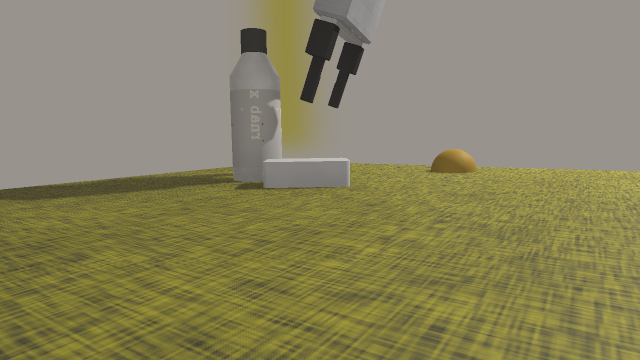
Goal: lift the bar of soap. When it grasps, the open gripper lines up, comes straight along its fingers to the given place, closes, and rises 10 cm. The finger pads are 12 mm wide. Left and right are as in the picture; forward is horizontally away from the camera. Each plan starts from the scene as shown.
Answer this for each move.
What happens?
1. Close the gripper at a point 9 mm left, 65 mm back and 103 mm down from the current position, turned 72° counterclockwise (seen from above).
A finger hits the bottle on the way in.
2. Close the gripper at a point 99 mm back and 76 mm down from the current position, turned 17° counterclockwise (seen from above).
It's held firmly, and lifts cleanly.
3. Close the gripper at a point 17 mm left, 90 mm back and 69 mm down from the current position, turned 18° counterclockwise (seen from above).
It's held firmly, and lifts cleanly.
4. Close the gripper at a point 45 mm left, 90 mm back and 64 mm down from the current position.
It's held firmly, and lifts cleanly.
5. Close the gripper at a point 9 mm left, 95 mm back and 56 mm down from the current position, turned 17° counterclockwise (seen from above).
The fingers miss it, and close on air.
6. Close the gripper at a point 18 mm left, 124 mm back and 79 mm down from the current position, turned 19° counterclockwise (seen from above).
A finger hits the bar of soap on the way in.
